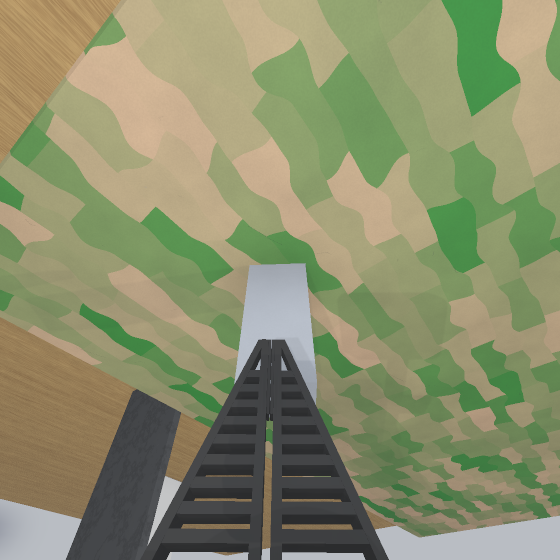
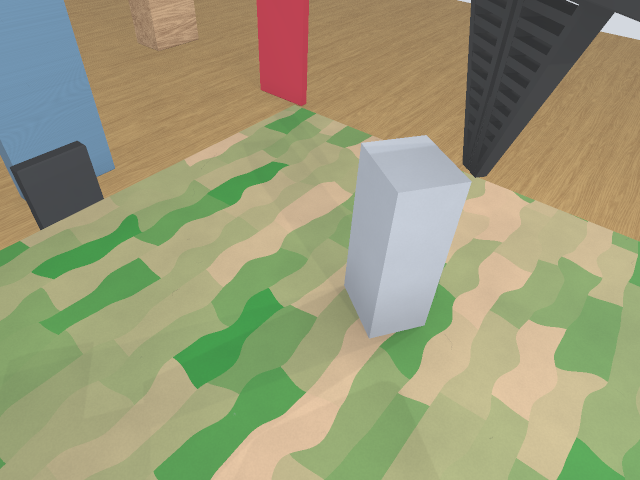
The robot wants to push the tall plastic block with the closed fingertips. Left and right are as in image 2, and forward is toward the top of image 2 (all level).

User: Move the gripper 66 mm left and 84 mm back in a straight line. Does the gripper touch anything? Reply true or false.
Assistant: true
